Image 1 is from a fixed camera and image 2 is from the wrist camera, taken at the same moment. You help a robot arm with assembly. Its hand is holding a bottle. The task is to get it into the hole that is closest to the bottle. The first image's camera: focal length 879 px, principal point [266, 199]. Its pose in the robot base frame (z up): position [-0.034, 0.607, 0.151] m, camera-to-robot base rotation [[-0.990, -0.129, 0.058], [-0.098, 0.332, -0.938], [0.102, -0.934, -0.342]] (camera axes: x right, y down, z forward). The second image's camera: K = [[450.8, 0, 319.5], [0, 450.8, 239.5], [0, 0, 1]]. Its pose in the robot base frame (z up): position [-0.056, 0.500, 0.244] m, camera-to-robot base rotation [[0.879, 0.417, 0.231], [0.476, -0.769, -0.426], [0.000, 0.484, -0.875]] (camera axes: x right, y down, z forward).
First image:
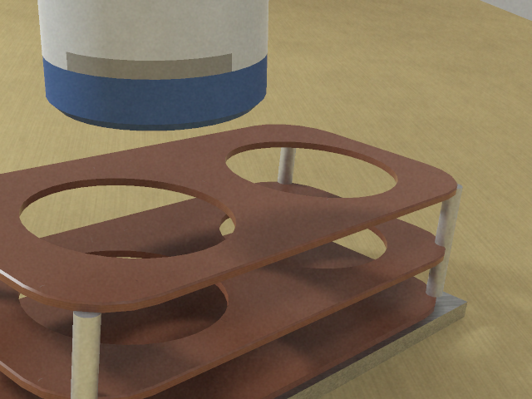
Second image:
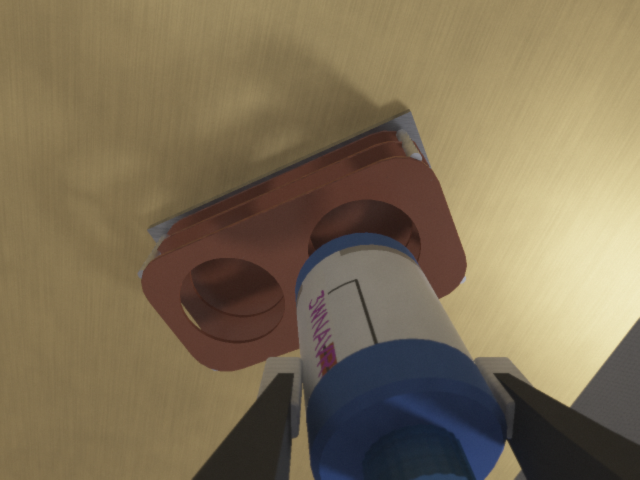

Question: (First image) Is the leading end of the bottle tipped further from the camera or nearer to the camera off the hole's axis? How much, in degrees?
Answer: 3.0° further
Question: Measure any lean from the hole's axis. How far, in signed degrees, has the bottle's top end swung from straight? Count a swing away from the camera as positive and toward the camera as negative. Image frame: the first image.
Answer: -3.0°
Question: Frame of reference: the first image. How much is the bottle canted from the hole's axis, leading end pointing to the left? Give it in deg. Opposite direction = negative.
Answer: -5.1
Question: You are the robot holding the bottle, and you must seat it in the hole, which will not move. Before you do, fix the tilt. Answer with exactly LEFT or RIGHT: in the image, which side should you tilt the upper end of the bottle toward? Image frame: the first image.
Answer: RIGHT
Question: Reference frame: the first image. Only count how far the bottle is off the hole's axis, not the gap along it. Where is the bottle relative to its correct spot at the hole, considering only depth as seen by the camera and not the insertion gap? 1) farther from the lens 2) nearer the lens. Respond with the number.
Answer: 1
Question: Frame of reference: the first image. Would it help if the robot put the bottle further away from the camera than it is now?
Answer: No
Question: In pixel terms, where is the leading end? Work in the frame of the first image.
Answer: [157, 98]
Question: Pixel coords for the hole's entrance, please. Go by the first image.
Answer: [129, 213]
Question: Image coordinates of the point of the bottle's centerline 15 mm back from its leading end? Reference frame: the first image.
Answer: [155, 30]
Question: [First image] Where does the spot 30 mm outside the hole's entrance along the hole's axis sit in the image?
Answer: [136, 85]
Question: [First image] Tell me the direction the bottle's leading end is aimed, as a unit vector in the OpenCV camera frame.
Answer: [-0.02, 0.92, 0.40]
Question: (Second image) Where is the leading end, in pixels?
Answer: [357, 286]
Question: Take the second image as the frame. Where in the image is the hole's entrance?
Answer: [364, 251]
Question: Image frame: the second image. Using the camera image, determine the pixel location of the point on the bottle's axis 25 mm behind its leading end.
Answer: [370, 328]
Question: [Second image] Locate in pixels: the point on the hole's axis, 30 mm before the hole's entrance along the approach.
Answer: [371, 292]
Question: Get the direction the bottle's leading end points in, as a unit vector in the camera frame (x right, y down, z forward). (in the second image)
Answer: [-0.10, -0.46, 0.88]
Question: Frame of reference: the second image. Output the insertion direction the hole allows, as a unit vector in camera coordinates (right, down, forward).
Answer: [0.00, -0.48, 0.88]
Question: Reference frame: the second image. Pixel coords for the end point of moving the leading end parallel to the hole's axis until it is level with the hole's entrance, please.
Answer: [353, 250]
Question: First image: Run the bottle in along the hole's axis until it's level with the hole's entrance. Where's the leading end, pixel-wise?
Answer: [150, 213]
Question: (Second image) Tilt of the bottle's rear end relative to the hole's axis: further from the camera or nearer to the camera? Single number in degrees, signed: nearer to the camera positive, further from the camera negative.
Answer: 0.4
